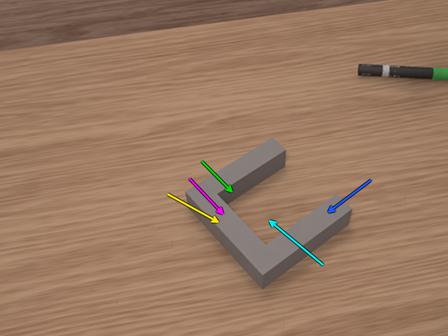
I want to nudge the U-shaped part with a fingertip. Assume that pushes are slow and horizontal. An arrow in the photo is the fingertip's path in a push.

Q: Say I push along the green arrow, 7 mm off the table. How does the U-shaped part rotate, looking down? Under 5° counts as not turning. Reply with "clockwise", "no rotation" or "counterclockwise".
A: no rotation
